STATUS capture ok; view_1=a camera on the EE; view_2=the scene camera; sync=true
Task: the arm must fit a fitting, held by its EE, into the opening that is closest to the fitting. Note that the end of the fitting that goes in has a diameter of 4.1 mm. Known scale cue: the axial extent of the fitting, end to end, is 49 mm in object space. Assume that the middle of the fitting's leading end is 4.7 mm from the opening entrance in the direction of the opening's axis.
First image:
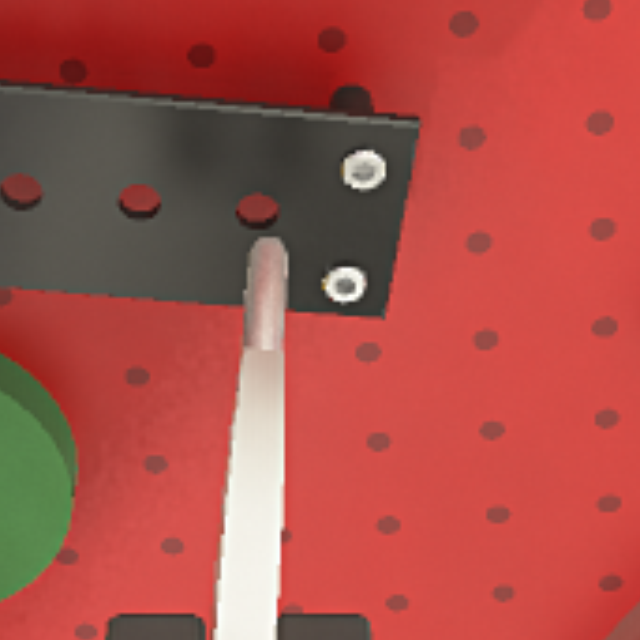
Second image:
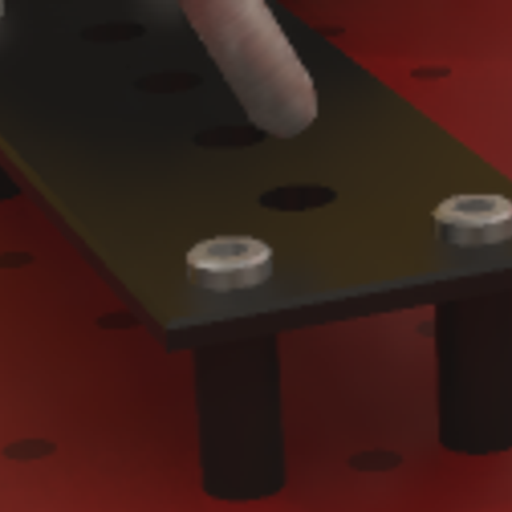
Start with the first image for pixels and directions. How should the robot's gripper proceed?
Swing the fitting's tail end 6° right and 27° toward the camera, pivoting on its tip. Shift the fitting 1 mm left. Then slide it straight in.

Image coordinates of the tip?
x=269, y=242

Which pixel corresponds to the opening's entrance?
x=257, y=212

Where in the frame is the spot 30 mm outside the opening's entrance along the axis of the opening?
x=265, y=429

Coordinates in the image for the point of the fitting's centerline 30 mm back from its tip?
x=246, y=564

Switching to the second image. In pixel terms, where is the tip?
x=296, y=124

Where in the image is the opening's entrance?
x=297, y=197

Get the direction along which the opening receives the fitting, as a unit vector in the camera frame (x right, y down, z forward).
[0.06, 0.83, 0.55]

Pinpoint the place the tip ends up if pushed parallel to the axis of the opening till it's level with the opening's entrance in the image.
x=300, y=204

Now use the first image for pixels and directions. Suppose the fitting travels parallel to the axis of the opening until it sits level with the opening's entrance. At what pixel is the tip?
x=268, y=214
